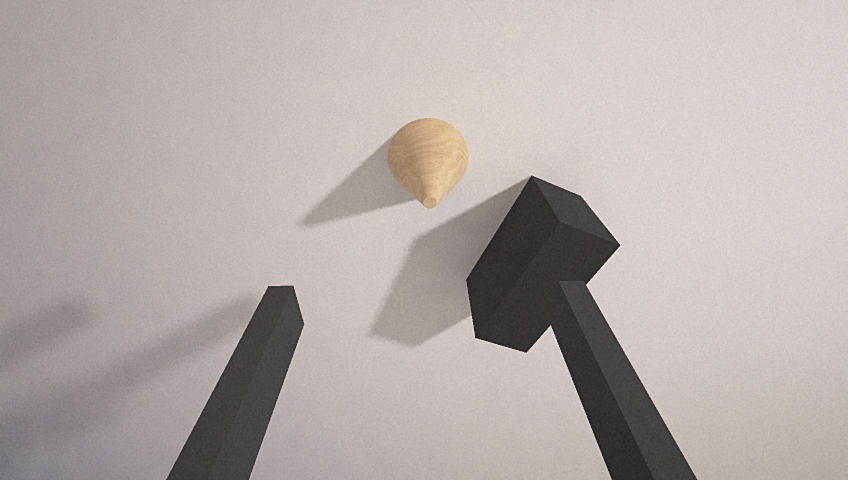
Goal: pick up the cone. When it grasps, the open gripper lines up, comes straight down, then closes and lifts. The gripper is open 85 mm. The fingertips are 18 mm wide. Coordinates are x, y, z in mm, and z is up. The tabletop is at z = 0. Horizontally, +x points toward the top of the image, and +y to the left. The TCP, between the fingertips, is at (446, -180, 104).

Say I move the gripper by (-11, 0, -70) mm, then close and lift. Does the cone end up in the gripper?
No.
